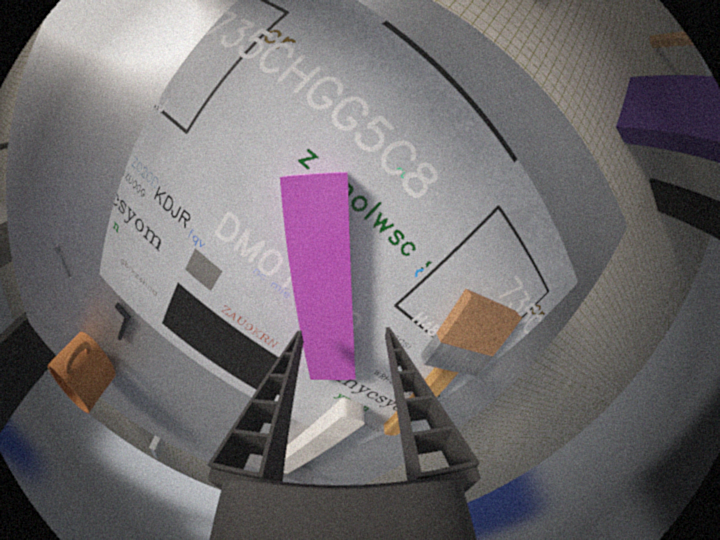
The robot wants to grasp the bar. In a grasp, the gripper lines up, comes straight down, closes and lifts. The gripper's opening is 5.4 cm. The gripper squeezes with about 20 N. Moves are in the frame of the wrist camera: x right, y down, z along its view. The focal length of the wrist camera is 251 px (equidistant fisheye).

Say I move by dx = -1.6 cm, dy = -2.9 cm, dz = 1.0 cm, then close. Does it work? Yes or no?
Yes

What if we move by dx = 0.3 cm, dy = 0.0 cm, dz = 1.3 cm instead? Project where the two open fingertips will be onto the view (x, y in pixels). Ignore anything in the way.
[310, 331] and [387, 328]
